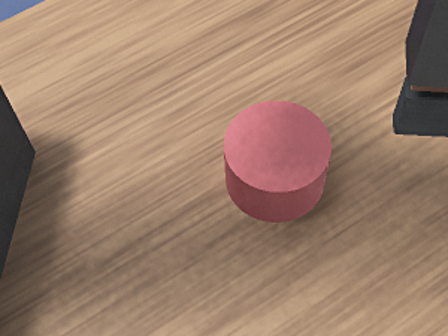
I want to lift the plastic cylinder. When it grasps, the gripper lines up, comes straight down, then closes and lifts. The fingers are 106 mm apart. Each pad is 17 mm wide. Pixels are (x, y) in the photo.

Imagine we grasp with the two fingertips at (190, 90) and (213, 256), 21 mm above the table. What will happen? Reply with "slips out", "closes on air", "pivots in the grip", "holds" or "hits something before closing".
closes on air
